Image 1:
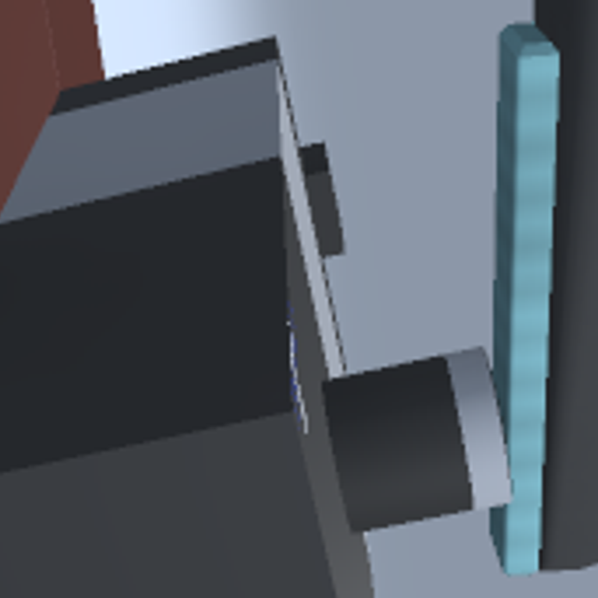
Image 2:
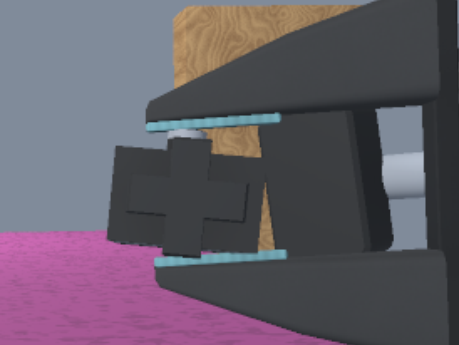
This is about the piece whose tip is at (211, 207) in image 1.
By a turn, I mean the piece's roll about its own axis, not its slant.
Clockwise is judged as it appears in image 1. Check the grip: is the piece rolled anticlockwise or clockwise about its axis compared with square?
anticlockwise

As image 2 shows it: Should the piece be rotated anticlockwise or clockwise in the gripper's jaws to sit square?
anticlockwise
